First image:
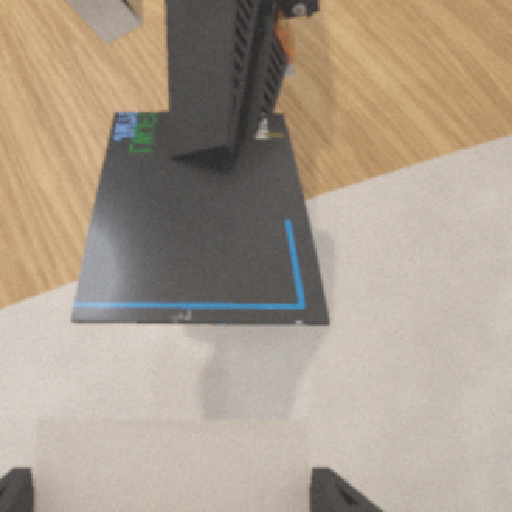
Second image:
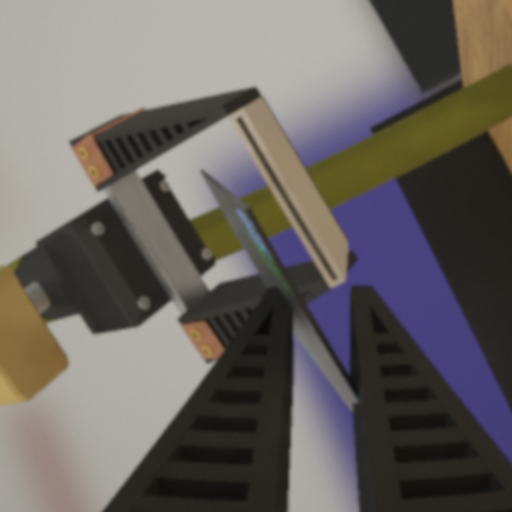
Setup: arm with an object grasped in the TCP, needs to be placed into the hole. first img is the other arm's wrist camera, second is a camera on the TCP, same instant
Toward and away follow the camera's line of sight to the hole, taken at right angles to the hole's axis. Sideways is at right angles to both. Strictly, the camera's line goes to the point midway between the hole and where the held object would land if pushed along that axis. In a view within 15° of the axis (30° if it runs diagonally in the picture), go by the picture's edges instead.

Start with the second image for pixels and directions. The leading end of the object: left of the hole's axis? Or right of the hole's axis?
left
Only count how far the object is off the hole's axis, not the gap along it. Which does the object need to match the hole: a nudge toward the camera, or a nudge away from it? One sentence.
It needs a nudge toward the camera.
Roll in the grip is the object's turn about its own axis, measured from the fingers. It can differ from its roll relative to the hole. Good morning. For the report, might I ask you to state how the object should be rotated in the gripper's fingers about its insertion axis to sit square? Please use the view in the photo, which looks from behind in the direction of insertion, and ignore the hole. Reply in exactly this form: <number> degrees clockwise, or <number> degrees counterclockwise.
28 degrees clockwise
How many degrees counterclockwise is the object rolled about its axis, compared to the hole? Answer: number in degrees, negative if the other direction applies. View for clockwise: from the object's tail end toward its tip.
-2
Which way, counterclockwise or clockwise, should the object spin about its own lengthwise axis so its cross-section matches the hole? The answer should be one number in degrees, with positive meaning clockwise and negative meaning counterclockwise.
-2
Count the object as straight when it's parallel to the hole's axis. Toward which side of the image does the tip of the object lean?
Left
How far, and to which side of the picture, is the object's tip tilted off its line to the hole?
13° to the left
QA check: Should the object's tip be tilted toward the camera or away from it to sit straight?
The tip should be tilted 15° toward the camera.
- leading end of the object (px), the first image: (200, 323)
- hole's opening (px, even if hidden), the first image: (171, 422)
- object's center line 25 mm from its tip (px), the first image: (200, 240)
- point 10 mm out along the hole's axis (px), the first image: (171, 377)
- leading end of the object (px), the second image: (251, 258)
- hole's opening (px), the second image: (287, 200)
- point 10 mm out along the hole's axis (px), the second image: (283, 210)
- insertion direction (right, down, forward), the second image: [0.08, -0.10, 0.99]
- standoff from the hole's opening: 18 mm
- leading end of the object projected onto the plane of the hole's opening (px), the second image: (262, 237)
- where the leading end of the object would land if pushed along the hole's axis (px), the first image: (202, 412)
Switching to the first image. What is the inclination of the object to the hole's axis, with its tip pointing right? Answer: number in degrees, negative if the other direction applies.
-1
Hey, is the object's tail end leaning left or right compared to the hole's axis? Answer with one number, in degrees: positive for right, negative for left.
1
